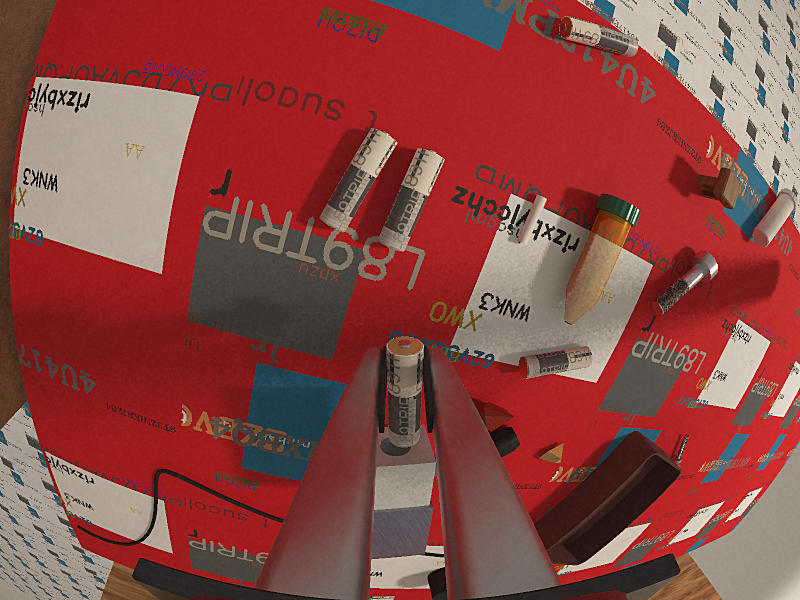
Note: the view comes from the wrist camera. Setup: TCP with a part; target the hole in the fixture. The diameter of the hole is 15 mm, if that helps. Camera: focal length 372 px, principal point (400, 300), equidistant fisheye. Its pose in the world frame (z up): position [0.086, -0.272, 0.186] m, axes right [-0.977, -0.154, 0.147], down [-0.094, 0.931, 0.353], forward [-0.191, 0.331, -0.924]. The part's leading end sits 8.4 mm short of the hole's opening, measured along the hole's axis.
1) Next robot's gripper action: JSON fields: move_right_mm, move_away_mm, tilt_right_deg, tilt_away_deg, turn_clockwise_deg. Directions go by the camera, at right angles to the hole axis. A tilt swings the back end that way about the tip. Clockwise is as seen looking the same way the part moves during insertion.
{"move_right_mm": -3.9, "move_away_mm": 2.8, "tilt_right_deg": 2, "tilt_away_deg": 5, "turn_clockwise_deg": 0}
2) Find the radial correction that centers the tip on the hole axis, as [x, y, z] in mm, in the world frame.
[3.3, 0.4, -3.5]
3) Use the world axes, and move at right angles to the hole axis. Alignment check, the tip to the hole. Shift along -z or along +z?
-z
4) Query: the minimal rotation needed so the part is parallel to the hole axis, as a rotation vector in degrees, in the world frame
[5, 0, -3]
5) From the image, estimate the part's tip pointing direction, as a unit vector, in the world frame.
[-0.17, 0.98, -0.08]
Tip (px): (404, 436)
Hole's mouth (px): (395, 445)
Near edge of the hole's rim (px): (394, 456)
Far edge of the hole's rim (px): (396, 435)
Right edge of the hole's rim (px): (411, 446)
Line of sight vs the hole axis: 47°
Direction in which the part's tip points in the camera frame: [0.00, 0.90, 0.43]
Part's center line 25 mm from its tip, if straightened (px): (407, 392)
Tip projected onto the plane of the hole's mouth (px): (403, 449)
